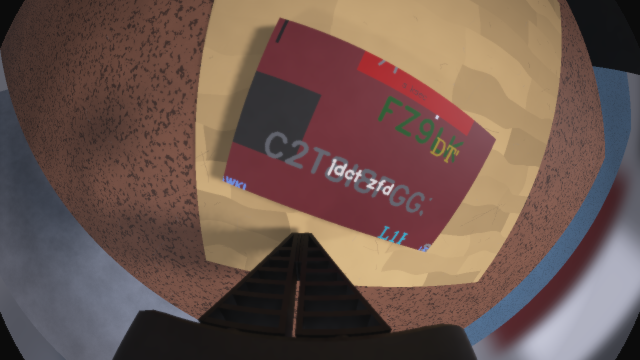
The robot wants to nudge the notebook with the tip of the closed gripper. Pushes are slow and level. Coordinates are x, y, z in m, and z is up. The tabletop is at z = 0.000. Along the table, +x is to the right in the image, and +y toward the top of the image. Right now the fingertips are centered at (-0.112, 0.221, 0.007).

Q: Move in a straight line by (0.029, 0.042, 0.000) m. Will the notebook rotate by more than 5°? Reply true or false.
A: false

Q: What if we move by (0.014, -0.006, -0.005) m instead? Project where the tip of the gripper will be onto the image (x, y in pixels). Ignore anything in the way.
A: (325, 245)

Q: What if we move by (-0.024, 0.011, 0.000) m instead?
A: (260, 227)
